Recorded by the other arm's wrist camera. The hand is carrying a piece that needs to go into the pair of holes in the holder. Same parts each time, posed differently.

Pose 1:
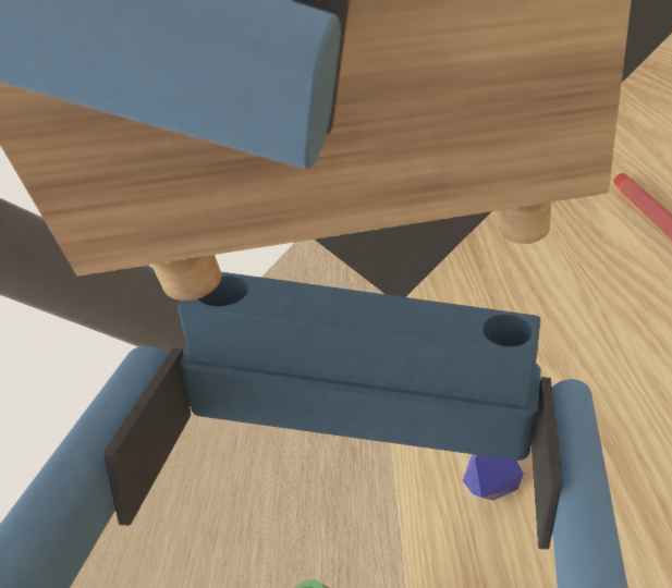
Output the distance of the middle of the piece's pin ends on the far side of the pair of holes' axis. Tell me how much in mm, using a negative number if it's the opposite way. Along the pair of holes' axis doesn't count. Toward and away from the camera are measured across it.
-6.6
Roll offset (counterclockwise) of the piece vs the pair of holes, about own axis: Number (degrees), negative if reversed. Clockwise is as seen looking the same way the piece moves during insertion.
20
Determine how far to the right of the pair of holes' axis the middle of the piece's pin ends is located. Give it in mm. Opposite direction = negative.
0.3
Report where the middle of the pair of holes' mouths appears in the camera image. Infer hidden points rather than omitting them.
[364, 310]

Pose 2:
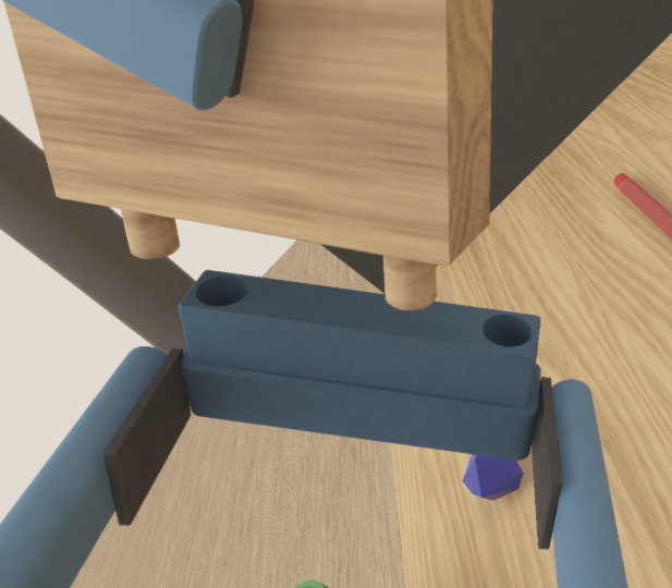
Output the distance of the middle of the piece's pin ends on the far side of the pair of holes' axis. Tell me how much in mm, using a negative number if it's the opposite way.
4.7
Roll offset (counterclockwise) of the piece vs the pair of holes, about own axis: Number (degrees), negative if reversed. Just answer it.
-14
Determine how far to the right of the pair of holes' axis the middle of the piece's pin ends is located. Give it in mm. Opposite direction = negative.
-13.0
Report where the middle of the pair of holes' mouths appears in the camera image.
[364, 310]

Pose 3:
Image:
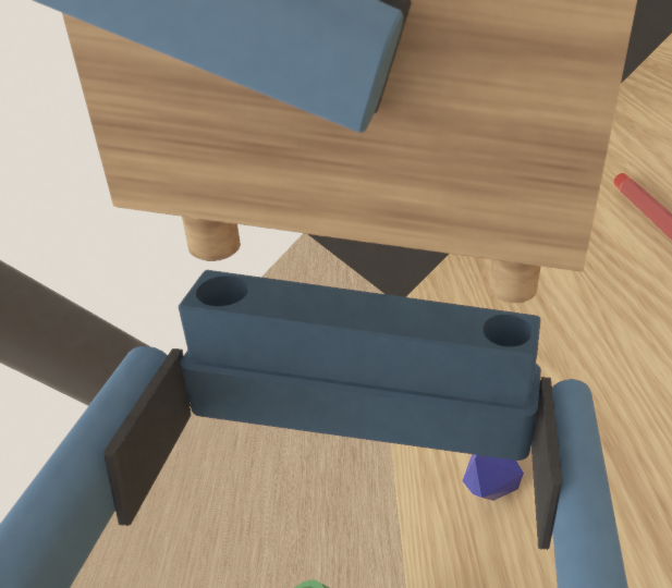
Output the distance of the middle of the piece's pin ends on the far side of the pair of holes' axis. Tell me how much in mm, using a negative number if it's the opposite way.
0.0
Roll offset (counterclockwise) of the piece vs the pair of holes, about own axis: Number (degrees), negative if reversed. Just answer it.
0
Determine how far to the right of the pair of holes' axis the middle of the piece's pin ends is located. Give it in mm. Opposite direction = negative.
0.0
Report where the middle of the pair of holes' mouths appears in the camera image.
[364, 310]

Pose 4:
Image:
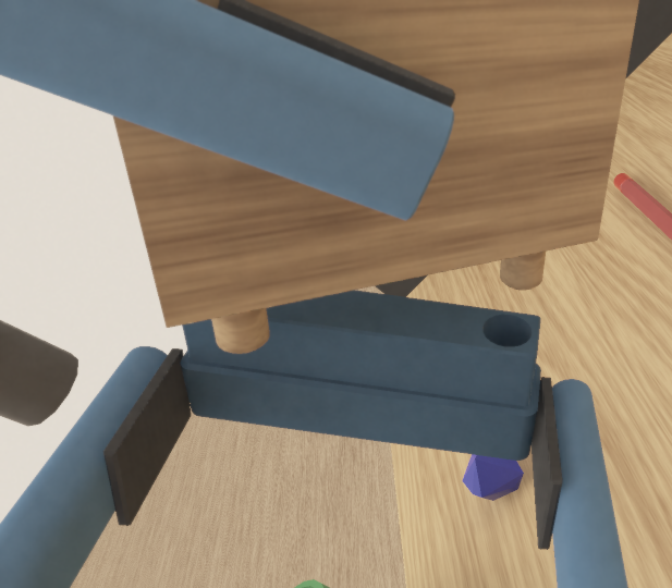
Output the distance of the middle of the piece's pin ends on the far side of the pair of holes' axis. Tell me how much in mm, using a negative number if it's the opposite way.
0.1
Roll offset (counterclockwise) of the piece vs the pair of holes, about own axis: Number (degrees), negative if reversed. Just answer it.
31
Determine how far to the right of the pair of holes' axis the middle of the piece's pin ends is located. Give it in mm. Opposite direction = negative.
4.5
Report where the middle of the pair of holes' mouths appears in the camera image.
[364, 310]

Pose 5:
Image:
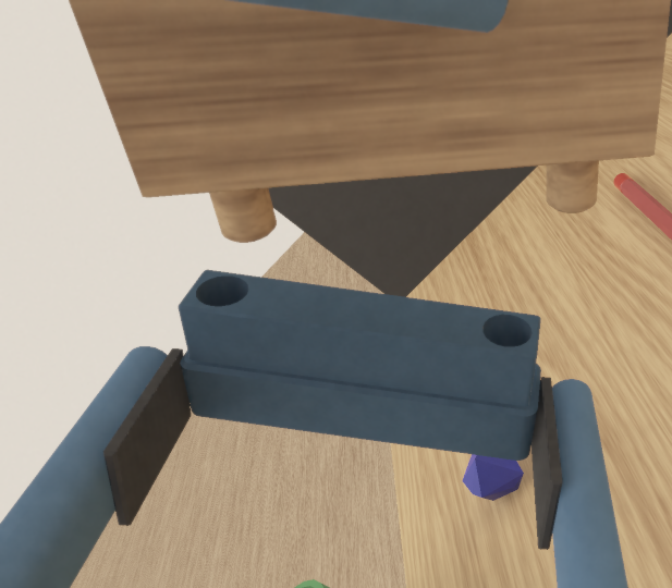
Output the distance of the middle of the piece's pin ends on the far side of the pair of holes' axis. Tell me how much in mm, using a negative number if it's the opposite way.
-1.7
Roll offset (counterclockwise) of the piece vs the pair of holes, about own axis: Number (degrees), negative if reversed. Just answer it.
13
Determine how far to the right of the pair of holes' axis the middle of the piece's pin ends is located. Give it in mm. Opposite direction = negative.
7.5
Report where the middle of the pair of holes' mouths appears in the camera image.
[364, 310]

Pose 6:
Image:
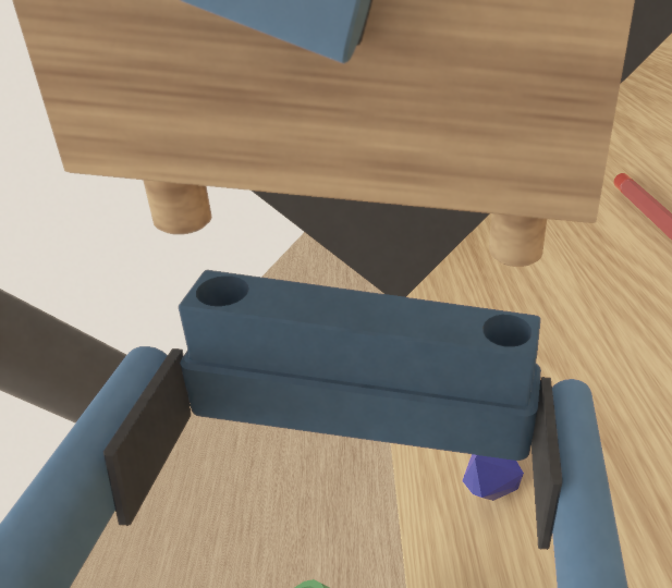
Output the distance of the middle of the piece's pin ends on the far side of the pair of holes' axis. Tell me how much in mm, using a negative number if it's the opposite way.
-5.8
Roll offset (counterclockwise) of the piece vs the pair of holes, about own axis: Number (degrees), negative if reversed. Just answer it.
3
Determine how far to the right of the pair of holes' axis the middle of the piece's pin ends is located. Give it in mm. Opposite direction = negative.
-1.8
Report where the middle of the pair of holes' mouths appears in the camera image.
[364, 310]

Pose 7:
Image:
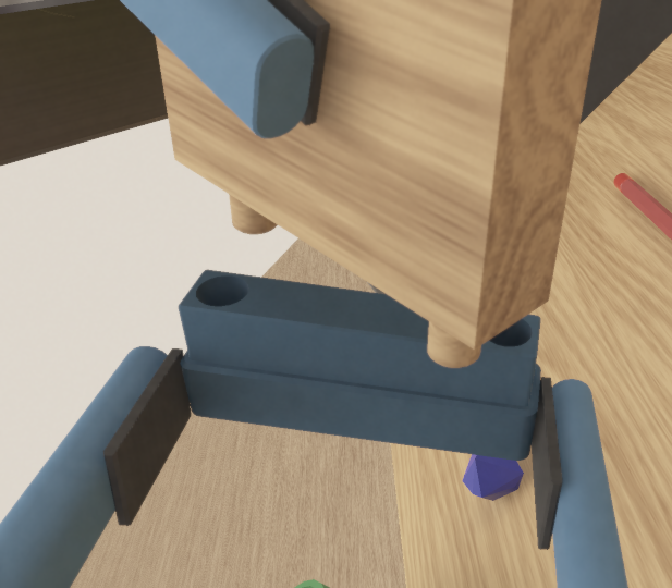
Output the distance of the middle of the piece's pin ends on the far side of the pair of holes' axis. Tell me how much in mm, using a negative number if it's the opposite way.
0.8
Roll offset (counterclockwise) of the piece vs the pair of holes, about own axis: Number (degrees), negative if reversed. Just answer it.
-34
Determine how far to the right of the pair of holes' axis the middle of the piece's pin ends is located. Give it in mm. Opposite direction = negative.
-2.8
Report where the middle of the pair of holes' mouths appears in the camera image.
[364, 310]

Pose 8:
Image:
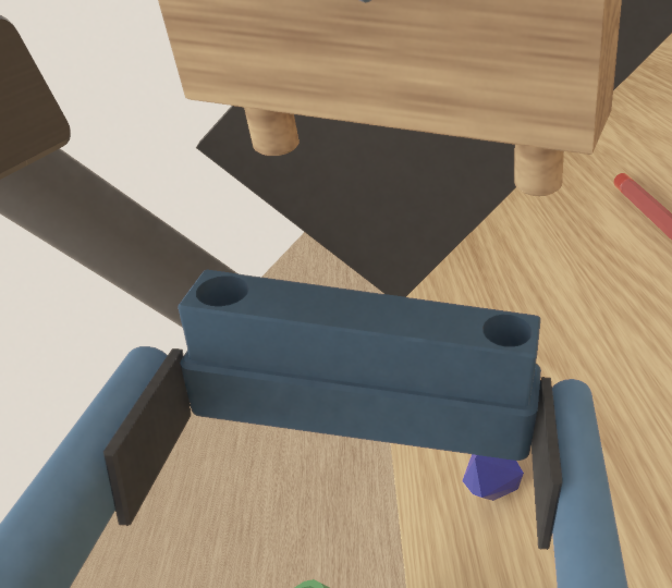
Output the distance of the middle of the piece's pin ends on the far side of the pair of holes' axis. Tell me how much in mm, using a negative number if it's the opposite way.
16.0
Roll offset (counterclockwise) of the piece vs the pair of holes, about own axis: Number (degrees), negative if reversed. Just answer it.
-11
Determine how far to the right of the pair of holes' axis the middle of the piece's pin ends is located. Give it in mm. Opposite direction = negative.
6.2
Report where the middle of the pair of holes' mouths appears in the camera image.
[364, 310]
